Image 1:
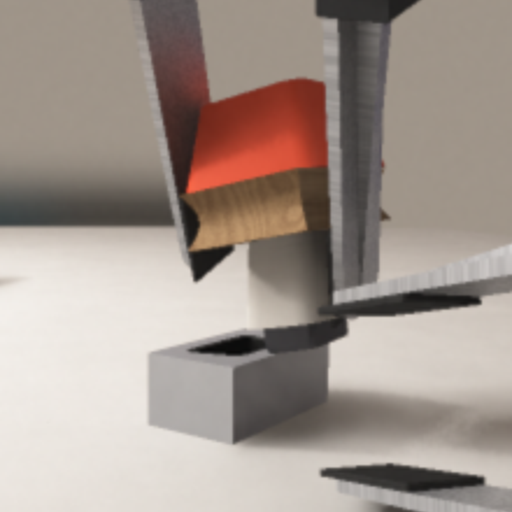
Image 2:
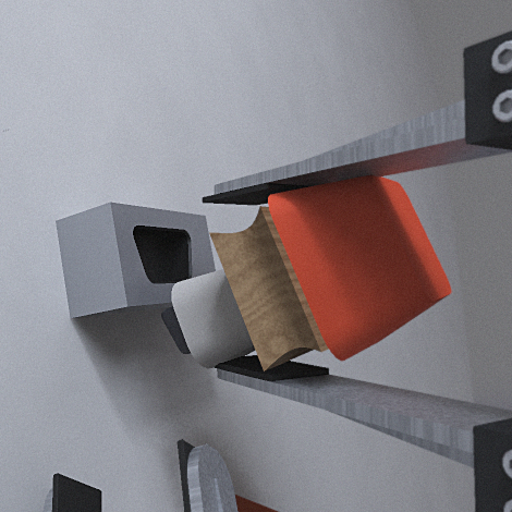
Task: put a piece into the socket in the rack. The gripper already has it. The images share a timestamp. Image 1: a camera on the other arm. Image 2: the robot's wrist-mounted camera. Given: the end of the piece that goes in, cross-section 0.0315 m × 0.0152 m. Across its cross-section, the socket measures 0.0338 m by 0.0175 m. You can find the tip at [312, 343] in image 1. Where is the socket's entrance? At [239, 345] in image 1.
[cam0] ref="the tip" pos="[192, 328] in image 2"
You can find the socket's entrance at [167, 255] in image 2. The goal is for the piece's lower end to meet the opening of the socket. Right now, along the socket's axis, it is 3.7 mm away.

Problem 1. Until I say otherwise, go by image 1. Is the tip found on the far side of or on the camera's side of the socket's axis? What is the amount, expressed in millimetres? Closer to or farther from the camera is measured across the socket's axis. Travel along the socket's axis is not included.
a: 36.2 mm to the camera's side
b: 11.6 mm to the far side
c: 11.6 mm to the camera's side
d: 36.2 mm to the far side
c
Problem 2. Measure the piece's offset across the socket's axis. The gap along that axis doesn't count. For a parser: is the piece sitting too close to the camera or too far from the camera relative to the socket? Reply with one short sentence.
It is too close to the camera.
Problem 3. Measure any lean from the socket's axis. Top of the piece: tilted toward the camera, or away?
Away
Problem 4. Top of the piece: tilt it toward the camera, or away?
Toward
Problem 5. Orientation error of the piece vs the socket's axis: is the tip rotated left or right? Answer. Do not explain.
Right
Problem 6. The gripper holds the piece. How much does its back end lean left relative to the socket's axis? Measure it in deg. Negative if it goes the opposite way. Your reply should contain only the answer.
+10
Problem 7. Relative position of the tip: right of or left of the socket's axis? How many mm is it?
22.7 mm right
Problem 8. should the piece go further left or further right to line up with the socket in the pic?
further left
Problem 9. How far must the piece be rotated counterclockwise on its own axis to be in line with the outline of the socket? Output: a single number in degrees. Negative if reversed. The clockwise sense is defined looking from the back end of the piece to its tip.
-2
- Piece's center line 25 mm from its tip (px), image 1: [299, 261]
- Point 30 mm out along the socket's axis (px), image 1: [240, 251]
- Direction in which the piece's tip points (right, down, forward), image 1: [0.16, 0.98, 0.14]
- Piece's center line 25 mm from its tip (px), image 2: [257, 301]
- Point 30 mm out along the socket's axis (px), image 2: [248, 234]
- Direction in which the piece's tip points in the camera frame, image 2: [-0.73, 0.39, 0.56]
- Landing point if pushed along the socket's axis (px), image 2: [183, 330]
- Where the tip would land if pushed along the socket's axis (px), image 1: [311, 355]
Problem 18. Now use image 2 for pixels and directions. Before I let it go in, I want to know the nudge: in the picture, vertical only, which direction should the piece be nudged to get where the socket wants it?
Up
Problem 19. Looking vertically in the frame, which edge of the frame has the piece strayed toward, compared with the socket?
The bottom edge
